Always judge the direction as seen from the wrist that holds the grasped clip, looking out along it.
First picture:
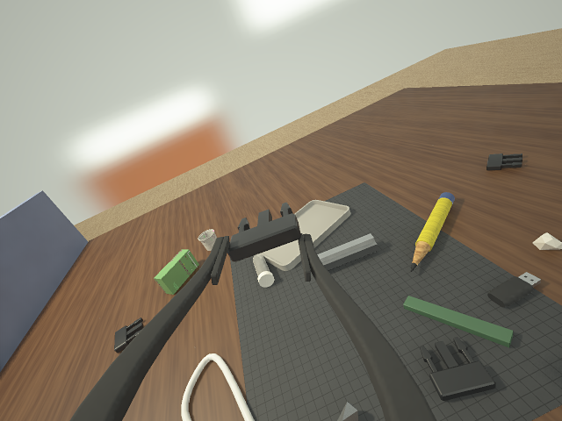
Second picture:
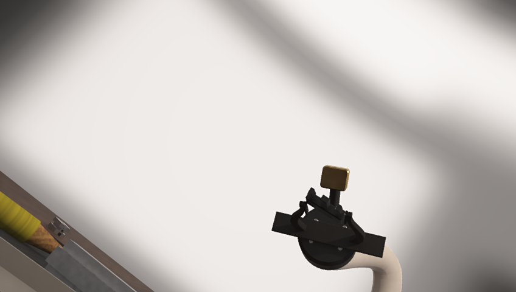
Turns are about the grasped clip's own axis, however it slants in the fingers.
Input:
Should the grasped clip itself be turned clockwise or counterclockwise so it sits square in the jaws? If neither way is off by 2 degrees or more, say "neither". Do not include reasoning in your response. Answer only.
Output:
Clockwise

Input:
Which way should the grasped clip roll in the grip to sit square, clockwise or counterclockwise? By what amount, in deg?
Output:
Clockwise, 20 degrees
